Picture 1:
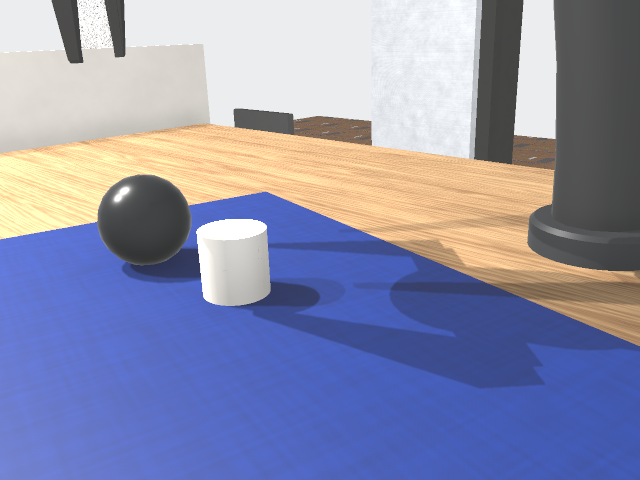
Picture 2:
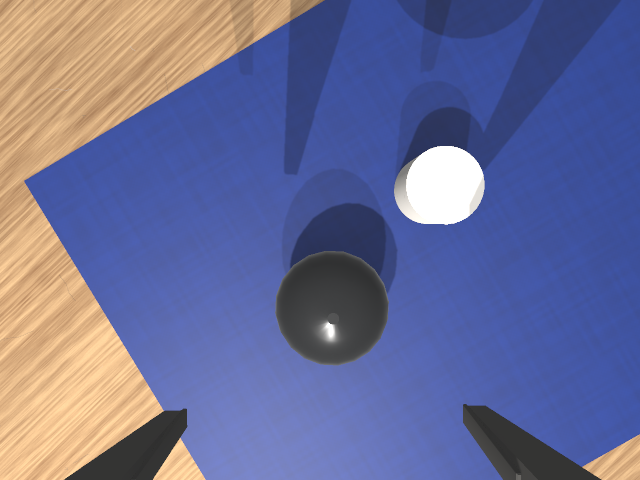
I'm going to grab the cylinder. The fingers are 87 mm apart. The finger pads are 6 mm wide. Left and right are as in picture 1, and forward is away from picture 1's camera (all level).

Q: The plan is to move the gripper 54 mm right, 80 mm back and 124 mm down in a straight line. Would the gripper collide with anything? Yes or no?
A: Yes
